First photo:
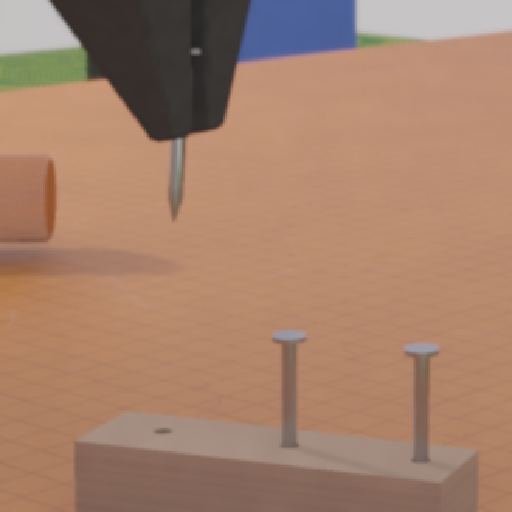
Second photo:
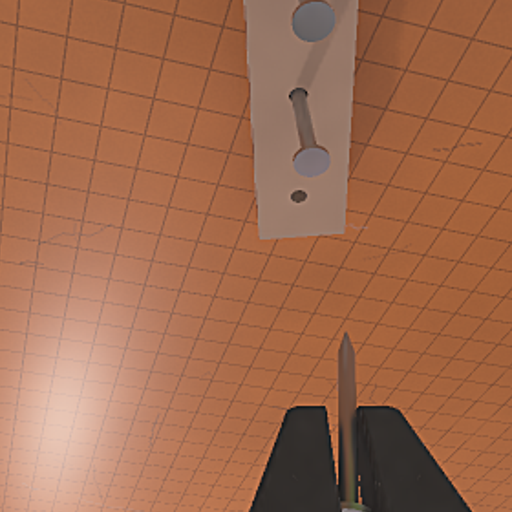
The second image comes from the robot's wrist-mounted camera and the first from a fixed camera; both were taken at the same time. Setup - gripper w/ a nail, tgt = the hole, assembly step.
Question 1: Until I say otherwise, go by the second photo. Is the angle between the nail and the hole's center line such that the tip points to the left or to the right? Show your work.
Tip at (346, 332)
30 mm back along its center line: (348, 501)
If it were straight, that would be at (380, 502)
The difference has a component of 30.8 px to the left
At about 7.17 px/mm, that's 30.8 / 7.17 = 4.3 mm
Its back end leans asin(4.3 / 30) = 8° that way, so its tip points to the right
So: right
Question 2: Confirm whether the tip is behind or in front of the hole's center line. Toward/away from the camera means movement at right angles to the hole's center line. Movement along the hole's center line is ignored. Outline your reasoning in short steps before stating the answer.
The second photo: tip at (346, 332), hole at (298, 196)
The first photo: tip at (173, 222), hole at (162, 431)
Let g be the gap along the axis, d the offset away from the second photo's camera, and s the offset to the right in the second photo
s ≈ 4.2 mm
In the second photo it looks 24.6 mm out along the axis: 0.66 g + 0.75 d - 0.02 s = 24.6
In the first photo it looks 38.7 mm out along the axis: 0.95 g + 0.1 d - 0.28 s = 38.7
Solving: g = 42.4 mm, d = -4.4 mm
So: in front
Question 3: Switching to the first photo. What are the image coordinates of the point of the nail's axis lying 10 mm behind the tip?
(176, 168)
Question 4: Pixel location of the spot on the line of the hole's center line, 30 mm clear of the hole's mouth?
(160, 279)
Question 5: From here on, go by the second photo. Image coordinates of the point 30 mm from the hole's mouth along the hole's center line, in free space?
(316, 298)
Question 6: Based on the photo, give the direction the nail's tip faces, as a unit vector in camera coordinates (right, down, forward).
[0.14, -0.68, 0.72]
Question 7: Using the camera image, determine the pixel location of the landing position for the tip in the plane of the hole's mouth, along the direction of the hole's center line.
(315, 178)
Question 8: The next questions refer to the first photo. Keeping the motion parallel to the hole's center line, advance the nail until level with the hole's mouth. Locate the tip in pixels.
(177, 439)
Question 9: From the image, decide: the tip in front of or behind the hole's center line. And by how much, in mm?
in front, 5.5 mm
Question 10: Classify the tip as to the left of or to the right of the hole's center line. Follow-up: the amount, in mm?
right, 2.7 mm
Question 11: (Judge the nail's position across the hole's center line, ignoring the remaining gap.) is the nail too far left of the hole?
no
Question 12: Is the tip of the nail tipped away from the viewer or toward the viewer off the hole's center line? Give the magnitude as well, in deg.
toward, 7°
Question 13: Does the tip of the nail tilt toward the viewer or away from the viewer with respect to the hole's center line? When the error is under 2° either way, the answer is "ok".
toward
